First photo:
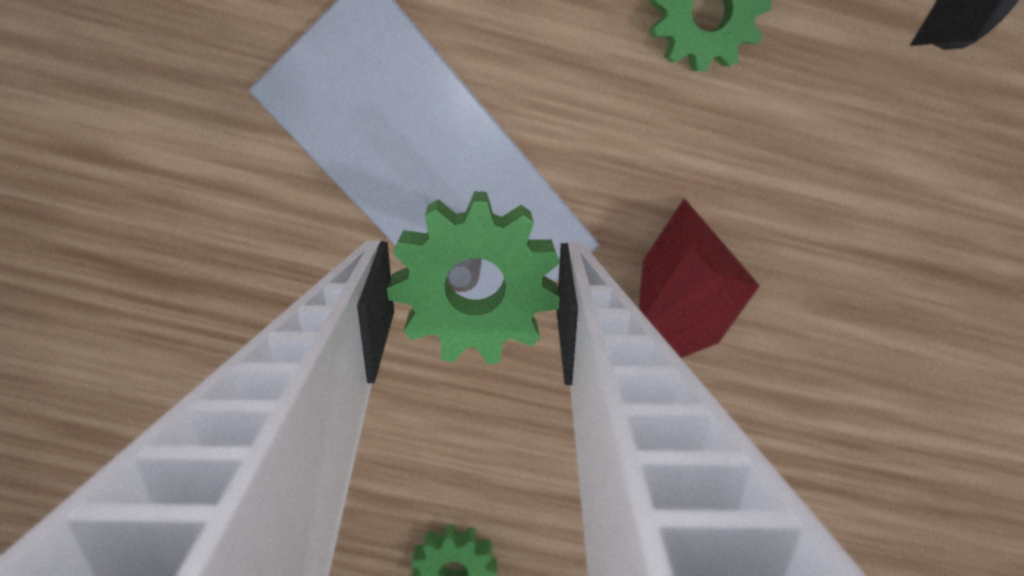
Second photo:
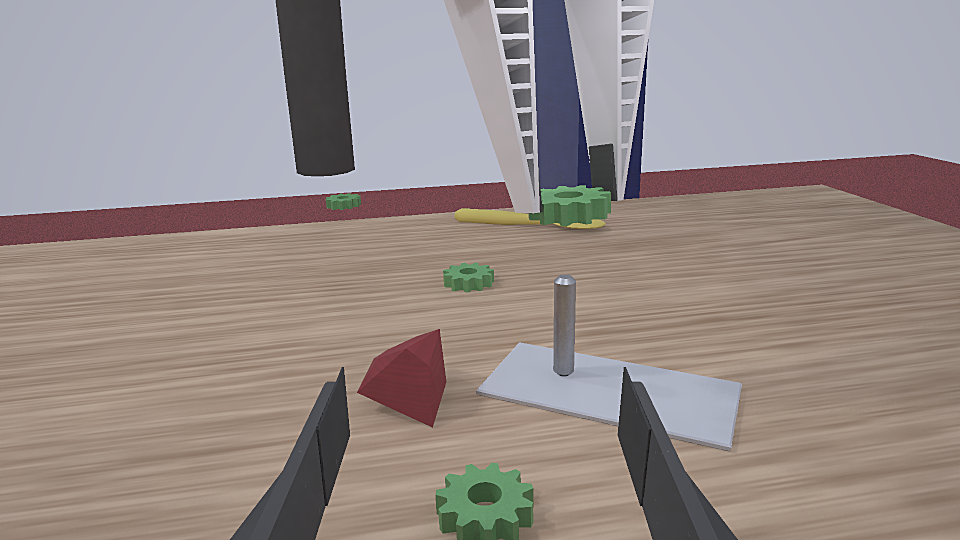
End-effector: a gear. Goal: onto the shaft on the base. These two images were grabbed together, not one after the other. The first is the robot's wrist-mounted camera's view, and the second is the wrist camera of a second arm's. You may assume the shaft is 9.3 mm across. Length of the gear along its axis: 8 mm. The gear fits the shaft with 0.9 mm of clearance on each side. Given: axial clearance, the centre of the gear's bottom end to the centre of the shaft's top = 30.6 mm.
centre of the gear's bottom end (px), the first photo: (475, 272)
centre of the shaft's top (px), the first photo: (460, 276)
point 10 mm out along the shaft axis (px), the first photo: (457, 290)
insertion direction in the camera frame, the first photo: [0.01, -0.33, 0.94]
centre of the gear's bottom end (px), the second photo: (569, 214)
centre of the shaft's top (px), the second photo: (565, 276)
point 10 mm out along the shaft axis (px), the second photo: (565, 254)
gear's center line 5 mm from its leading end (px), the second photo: (568, 202)
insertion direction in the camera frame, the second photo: [0.03, 0.94, 0.35]
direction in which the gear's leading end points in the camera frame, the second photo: [0.08, 0.94, 0.33]
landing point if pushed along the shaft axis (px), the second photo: (567, 287)
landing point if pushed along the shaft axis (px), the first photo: (481, 233)
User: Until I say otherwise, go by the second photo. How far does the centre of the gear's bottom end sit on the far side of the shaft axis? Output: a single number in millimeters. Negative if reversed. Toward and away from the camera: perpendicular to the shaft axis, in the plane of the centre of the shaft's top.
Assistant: -12.1
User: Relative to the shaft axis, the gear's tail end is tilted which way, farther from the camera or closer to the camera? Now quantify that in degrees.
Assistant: 0 deg
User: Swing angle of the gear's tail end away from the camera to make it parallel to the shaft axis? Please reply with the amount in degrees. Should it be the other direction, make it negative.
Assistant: 0
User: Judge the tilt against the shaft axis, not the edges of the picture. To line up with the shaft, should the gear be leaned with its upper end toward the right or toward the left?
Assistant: Its upper end should be leaned toward the right.
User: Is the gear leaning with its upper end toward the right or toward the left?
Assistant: Its upper end is leaning toward the left.
